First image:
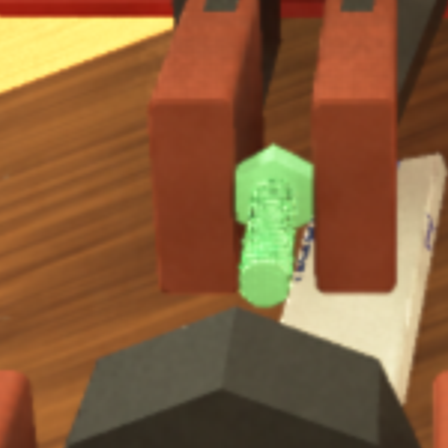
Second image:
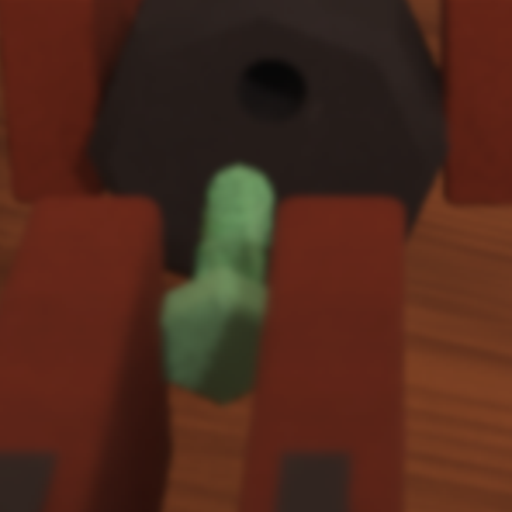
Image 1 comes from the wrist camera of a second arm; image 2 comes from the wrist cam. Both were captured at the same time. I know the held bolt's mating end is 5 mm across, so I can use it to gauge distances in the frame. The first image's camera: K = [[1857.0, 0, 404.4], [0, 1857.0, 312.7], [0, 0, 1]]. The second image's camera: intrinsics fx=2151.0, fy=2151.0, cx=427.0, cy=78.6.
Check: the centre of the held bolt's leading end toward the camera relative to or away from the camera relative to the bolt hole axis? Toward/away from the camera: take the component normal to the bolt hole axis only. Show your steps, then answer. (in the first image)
The first image: tip at (264, 284), bolt hole at (234, 395)
The second image: tip at (240, 195), bolt hole at (271, 90)
Let g be the gap along the axis, d the offset away from the first image's camera, and s the offset to the right in the first image
s ≈ 1.0 mm
In the first image it looks 10.6 mm out along the axis: 0.48 g - 0.88 d + 0.01 s = 10.6
In the second image it looks 8.4 mm out along the axis: 0.42 g + 0.85 d + 0.31 s = 8.4
Solving: g = 20.7 mm, d = -0.7 mm
Final answer: toward
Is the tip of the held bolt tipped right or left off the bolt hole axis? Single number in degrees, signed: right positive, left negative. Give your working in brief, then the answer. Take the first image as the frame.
Tip at (264, 284)
20 mm back along its center line: (274, 199)
If it were straight, that would be at (278, 202)
The difference has a component of 4.4 px left
At about 9.75 px/mm, that's 4.4 / 9.75 = 0.5 mm
Its tail end leans asin(0.5 / 20) = 1° that way, so its tip points right
Final answer: 1
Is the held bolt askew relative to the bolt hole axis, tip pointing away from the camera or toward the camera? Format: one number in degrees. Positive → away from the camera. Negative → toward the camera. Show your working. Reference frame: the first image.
Tip at (264, 284)
20 mm back along its center line: (274, 199)
If it were straight, that would be at (278, 202)
The difference has a component of 2.6 px toward the camera
At about 8.98 px/mm, that's 2.6 / 8.98 = 0.3 mm
Its tail end leans asin(0.3 / 20) = 1° that way, so its tip points away from the camera
Final answer: 1
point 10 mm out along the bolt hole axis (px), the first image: (244, 341)
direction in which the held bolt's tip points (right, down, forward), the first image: [0.02, 0.45, -0.89]
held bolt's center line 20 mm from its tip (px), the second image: (223, 323)
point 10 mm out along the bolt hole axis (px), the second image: (264, 141)
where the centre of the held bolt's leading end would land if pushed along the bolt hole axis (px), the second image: (258, 85)
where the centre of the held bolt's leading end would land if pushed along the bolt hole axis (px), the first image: (247, 389)
